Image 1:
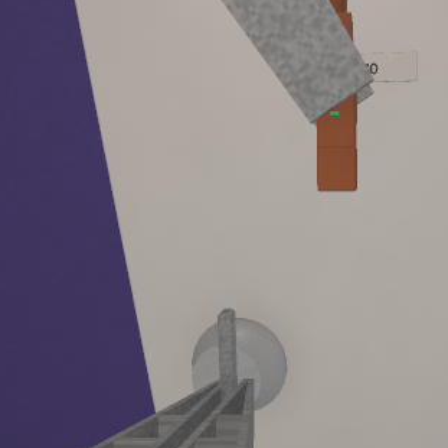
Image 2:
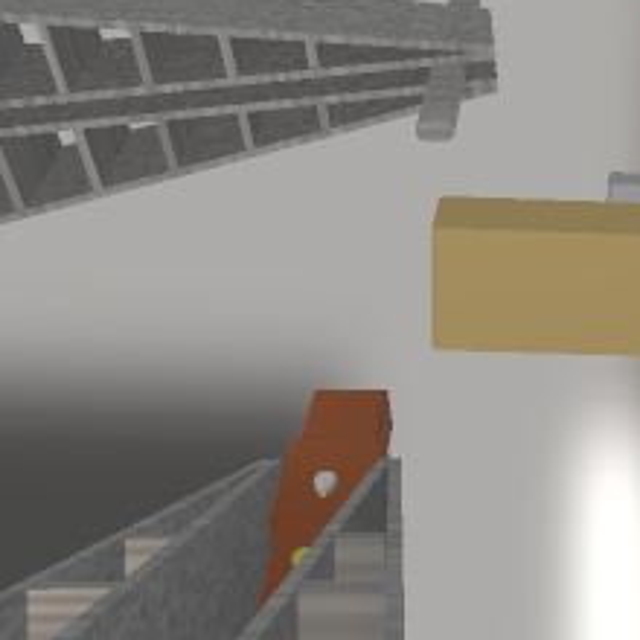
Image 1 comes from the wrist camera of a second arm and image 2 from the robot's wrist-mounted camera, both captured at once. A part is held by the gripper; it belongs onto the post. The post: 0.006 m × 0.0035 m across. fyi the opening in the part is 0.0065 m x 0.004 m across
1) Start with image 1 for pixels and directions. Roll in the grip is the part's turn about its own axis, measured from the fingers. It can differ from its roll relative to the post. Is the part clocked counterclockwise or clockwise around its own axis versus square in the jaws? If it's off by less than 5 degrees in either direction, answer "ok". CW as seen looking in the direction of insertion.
ok
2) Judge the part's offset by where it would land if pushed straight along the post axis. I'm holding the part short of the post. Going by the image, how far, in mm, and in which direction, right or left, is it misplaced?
25.6 mm, right
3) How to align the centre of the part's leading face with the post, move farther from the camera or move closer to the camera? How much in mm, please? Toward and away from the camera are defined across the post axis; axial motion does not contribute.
15.4 mm farther
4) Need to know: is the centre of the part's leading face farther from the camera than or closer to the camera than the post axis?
Closer
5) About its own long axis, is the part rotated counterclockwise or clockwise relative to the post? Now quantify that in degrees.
1.2 degrees clockwise
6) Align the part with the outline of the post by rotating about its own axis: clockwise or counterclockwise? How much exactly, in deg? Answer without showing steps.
1.2 degrees counterclockwise
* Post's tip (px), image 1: [226, 310]
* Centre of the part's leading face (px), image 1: [338, 190]
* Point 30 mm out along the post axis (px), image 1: [222, 185]
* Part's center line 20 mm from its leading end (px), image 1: [337, 94]
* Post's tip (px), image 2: [434, 133]
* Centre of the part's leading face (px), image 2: [354, 407]
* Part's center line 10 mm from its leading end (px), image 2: [340, 463]
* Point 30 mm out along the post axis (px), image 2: [406, 257]
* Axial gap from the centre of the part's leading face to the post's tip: 29.3 mm
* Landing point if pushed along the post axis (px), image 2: [386, 275]
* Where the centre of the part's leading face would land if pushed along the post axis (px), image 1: [338, 324]
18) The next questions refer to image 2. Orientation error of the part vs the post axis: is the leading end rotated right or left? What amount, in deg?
0.1 degrees left
